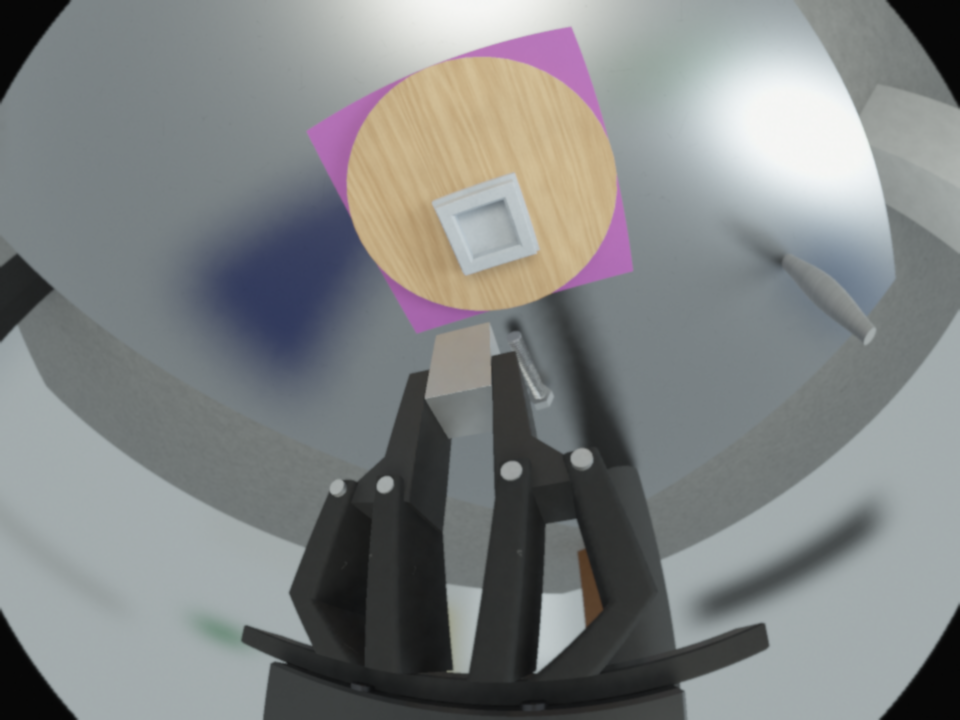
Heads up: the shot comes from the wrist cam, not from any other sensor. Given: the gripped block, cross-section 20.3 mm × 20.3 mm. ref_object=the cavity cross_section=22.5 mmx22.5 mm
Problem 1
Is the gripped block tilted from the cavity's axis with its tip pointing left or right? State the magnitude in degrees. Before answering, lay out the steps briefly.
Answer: Tip at (470, 349)
30 mm back along its center line: (468, 409)
If it were straight, that would be at (467, 410)
The difference has a component of 0.8 px right
At about 3.21 px/mm, that's 0.8 / 3.21 = 0.2 mm
Its rear end leans asin(0.2 / 30) = 0° that way
=> 0°

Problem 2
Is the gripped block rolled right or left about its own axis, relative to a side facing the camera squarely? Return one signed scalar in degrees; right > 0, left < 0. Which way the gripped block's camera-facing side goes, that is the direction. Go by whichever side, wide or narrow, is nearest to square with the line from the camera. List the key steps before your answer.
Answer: Across its tip, its midline runs from (445, 355) to (496, 343)
Square to the camera, that would run from (444, 348) to (497, 351)
So it's rolled about 20° left
=> -20

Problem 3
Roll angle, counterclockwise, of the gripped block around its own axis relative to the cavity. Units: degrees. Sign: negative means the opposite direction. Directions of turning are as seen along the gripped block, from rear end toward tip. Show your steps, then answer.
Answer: Across its tip, its midline runs from (445, 355) to (496, 343)
Matched to the cavity, that would run from (446, 357) to (496, 342)
So it's rolled about 3° clockwise
=> -3

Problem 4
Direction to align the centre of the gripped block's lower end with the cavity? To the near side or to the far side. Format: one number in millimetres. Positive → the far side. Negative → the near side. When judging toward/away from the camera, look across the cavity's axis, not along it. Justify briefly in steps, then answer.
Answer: Tip at (470, 349), cavity at (487, 231)
Gap along the axis ≈ 44.7 mm
Pushed straight in, it lands at (474, 292)
Its miss has a component of 61.5 px to the far side
Scale that way ≈ 1.96 px/mm
Offset = 61.5 / 1.96 = 31.4 mm
=> -31.4
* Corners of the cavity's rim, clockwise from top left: (454, 216), (503, 199), (519, 245), (472, 260)
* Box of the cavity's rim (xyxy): [454, 199, 519, 260]
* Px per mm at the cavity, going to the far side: 2.1
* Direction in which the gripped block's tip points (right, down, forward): [0.01, -0.63, 0.78]
